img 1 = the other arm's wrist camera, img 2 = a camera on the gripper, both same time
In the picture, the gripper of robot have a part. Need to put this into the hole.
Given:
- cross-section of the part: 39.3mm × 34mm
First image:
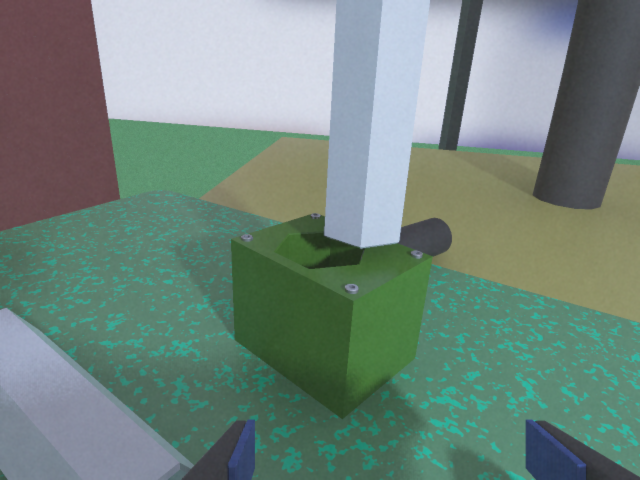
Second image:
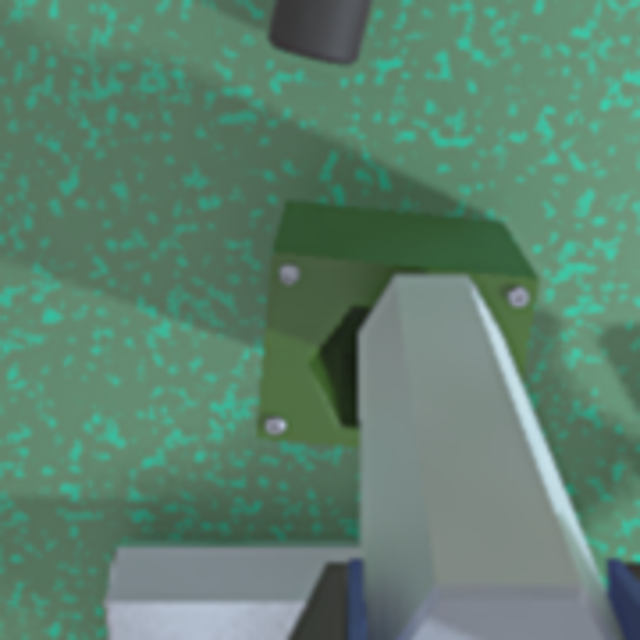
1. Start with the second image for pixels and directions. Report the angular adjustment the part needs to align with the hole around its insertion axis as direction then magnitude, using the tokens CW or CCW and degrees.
CW 6
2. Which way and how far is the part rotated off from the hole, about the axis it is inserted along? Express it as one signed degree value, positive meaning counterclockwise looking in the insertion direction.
+6°
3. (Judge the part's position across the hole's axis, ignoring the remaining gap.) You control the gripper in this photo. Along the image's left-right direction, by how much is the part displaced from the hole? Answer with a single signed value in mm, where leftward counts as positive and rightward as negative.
-14.4 mm
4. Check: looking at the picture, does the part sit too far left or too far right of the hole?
Too far right
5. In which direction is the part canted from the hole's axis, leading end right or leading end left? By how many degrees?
0 degrees
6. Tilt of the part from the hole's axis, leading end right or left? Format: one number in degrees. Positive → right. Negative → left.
0
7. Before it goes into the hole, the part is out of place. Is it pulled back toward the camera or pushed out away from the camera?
Pulled back
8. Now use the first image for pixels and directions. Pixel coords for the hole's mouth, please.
[321, 247]
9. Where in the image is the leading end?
[361, 233]
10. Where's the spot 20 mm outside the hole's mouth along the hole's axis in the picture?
[323, 207]
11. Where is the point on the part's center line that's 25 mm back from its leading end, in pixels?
[366, 182]
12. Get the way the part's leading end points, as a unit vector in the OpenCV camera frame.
[-0.05, 0.91, 0.40]
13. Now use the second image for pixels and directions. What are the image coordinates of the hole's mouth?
[384, 371]
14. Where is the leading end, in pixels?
[429, 331]
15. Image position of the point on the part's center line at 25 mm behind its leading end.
[437, 371]
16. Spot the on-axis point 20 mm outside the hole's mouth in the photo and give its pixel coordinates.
[387, 404]
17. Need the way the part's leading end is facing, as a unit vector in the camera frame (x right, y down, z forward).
[0.00, -0.27, 0.96]
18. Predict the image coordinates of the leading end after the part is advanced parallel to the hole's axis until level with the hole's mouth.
[427, 322]
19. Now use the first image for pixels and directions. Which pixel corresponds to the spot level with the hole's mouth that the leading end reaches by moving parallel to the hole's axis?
[360, 245]
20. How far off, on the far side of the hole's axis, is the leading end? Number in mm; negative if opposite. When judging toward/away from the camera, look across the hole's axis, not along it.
6.2
